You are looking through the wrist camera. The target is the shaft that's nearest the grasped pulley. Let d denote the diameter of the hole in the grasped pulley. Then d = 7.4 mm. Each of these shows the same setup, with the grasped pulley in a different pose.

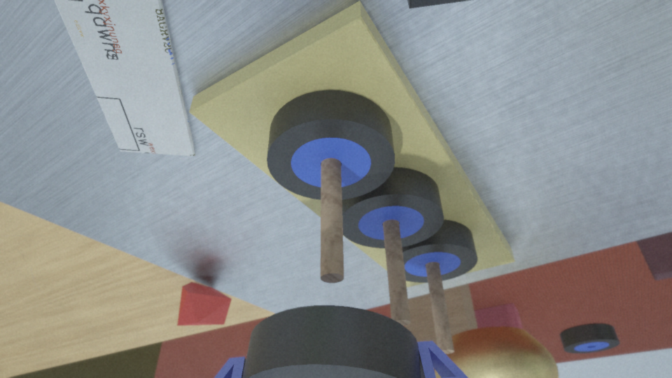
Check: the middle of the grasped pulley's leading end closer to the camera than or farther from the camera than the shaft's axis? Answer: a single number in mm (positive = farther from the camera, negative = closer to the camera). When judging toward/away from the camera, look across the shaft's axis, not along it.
1.2
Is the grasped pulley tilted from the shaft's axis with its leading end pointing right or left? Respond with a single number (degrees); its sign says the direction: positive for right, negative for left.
4
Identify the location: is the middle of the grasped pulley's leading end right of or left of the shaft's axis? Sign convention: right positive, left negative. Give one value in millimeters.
0.3
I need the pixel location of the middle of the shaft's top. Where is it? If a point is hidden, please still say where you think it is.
(332, 278)

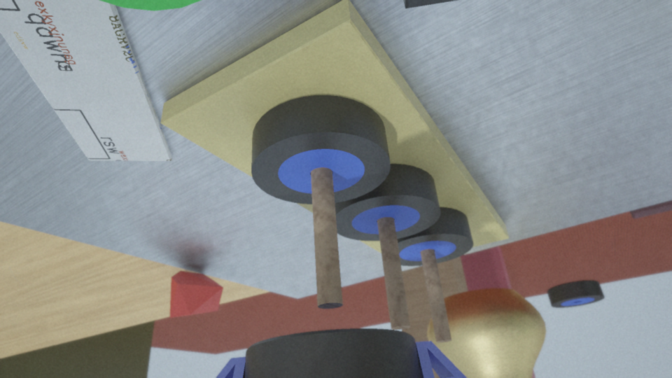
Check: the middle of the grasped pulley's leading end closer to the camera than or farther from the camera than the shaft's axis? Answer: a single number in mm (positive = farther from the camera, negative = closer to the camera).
1.5
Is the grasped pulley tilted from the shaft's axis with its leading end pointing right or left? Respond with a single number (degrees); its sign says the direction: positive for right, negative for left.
0
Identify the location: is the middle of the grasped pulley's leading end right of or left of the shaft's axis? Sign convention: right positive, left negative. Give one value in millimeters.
-0.5
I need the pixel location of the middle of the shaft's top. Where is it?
(330, 305)

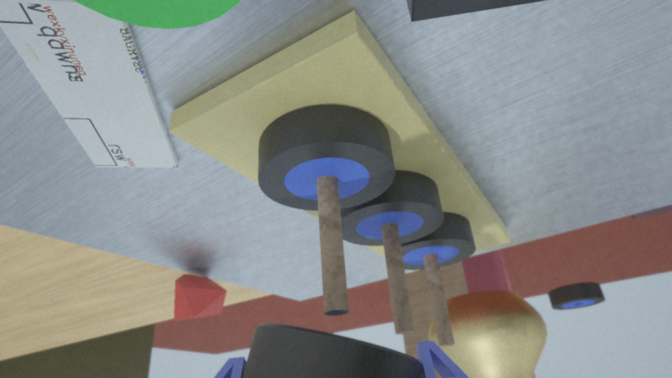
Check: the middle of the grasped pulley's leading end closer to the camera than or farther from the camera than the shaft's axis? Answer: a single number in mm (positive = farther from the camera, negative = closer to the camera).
-1.4
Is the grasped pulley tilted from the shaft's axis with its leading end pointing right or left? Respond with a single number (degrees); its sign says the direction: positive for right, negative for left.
16
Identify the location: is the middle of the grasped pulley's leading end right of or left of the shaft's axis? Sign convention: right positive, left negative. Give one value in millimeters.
-0.1
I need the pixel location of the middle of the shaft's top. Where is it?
(336, 312)

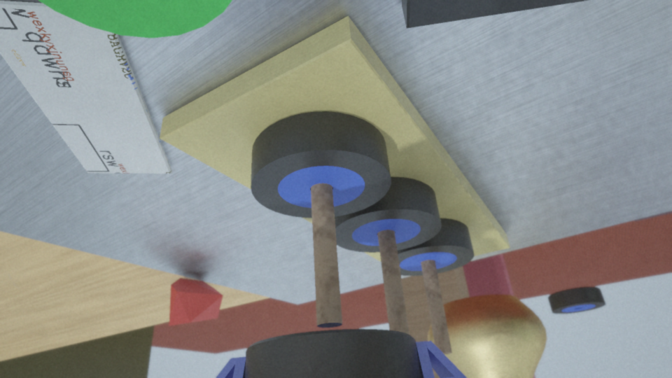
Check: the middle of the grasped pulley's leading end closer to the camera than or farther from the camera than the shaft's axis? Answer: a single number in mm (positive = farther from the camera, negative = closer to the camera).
0.0
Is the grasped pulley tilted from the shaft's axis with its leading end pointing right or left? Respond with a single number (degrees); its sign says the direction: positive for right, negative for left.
0
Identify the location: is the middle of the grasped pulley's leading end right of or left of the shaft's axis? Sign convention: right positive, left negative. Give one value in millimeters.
0.1
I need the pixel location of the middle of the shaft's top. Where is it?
(329, 325)

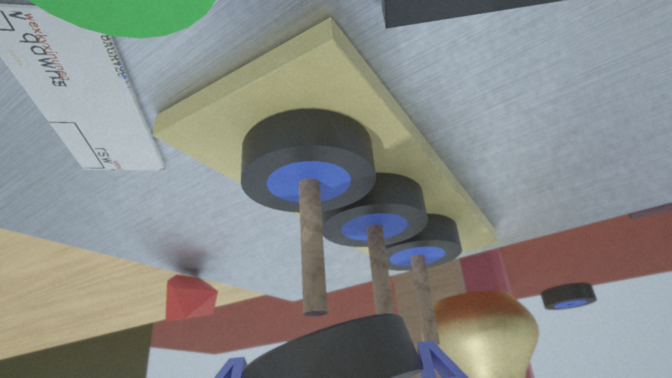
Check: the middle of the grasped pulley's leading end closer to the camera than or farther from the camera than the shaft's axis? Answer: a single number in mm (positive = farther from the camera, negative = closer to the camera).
-3.5
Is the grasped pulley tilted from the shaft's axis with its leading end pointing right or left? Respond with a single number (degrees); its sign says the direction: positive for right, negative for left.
-14
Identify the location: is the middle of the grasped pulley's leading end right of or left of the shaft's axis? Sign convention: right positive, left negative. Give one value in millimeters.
1.9
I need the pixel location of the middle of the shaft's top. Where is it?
(315, 313)

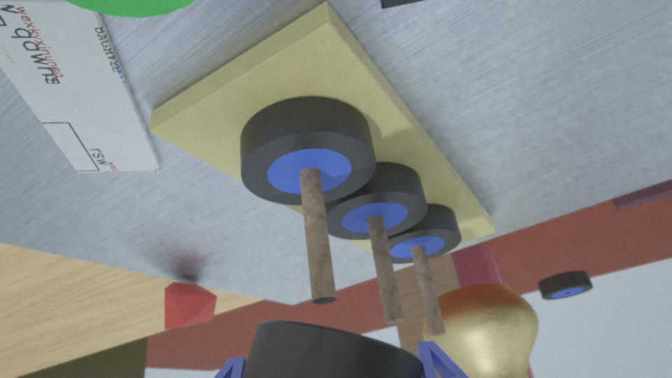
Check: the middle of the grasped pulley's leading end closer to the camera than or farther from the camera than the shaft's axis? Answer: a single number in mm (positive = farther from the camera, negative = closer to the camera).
-0.3
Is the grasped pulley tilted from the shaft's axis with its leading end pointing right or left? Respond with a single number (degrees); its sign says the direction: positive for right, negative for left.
20
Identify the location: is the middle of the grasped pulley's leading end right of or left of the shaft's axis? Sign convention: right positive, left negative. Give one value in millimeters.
2.3
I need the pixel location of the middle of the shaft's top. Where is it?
(324, 300)

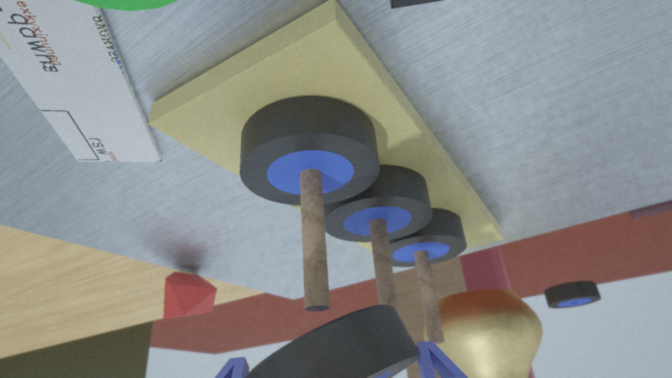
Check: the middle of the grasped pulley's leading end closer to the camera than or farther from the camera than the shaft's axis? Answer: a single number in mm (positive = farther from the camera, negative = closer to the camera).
2.4
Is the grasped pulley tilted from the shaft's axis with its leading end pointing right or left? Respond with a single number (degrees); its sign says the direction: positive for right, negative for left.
-22
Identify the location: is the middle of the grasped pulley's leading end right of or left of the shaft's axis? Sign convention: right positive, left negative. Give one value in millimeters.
0.4
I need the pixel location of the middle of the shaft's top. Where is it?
(317, 308)

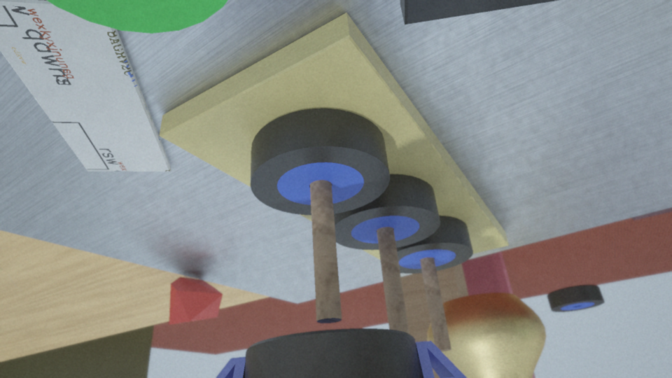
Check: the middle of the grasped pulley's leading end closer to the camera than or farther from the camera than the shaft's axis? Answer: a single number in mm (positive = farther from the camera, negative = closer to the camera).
0.0
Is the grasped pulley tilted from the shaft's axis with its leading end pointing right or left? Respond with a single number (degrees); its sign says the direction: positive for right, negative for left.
0
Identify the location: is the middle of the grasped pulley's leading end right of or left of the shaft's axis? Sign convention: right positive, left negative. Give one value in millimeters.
0.0
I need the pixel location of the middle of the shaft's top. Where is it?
(329, 320)
